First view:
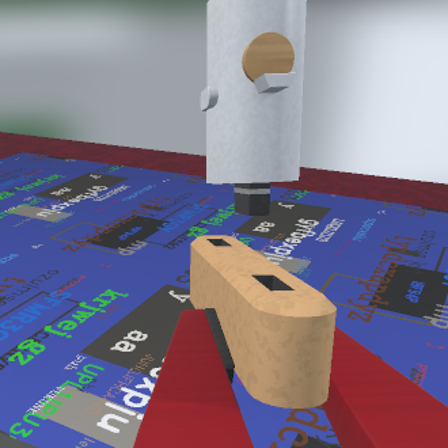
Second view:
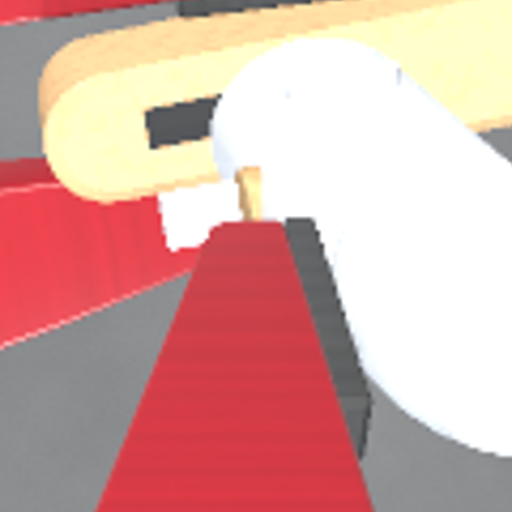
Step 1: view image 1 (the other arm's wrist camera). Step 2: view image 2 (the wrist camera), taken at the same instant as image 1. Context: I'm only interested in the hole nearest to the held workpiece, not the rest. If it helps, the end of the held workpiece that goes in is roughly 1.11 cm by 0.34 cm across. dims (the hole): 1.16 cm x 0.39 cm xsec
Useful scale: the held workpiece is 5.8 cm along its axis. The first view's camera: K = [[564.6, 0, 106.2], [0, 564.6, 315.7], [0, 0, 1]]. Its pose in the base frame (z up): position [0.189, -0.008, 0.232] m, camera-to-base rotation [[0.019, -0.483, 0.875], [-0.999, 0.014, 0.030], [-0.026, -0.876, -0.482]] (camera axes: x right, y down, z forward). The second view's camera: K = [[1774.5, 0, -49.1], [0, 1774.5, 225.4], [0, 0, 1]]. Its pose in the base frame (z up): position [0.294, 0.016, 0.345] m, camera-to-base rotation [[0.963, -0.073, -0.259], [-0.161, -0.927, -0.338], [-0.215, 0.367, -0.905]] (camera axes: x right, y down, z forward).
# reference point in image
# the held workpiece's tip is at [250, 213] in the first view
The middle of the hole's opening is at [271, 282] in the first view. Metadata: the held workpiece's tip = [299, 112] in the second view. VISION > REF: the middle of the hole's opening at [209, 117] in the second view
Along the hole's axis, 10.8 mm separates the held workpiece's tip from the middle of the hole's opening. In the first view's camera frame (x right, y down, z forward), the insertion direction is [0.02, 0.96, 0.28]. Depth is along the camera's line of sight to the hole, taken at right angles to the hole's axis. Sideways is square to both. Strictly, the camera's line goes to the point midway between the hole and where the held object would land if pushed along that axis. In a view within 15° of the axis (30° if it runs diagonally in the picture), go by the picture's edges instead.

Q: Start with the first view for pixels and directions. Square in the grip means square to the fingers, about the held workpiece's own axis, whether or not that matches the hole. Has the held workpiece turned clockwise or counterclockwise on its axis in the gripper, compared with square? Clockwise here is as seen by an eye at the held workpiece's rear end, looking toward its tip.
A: counterclockwise
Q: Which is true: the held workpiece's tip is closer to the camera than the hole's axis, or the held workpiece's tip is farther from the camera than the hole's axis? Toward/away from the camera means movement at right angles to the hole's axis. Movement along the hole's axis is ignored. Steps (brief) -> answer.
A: The first view: tip at [250, 213], hole at [271, 282]
The second view: tip at [299, 112], hole at [209, 117]
Let g be the gap along the axis, d the offset away from the first view's camera, and s the offset to the right in the first view
s ≈ -4.1 mm
In the first view it looks 11.8 mm out along the axis: 0.97 g + 0.22 d = 11.8
In the second view it looks 7.0 mm across the axis (right is positive): 0.86 d - 0.51 s = 7.0
Solving: g = 10.9 mm, d = 5.7 mm
Final answer: farther
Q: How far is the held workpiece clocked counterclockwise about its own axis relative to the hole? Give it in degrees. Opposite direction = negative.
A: -1
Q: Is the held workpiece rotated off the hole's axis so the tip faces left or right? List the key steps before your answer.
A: Tip at [250, 213]
30 mm back along its center line: [255, 24]
If it were straight, that would be at [260, 23]
The difference has a component of 5.5 px left
At about 6.48 px/mm, that's 5.5 / 6.48 = 0.8 mm
Its rear end leans asin(0.8 / 30) = 2° that way, so its tip points right
Final answer: right
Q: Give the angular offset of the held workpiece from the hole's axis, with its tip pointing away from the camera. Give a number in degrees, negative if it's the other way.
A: -2
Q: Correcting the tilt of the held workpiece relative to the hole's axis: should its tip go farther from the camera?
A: yes
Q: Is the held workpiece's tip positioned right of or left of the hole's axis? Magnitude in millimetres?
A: left, 4.1 mm
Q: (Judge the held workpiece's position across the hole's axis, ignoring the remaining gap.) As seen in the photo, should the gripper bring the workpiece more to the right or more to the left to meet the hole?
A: It should bring it more to the right.
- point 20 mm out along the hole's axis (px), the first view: [279, 159]
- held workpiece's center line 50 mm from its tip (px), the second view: [487, 336]
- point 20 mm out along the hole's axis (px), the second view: [242, 188]
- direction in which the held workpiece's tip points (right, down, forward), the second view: [-0.03, -0.32, 0.95]
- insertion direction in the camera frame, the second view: [0.00, -0.34, 0.94]
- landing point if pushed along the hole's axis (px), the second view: [278, 78]
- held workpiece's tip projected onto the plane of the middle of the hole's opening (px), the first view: [247, 274]
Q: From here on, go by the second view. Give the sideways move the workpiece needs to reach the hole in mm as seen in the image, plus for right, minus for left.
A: -7.0 mm
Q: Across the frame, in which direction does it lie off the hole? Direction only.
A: right
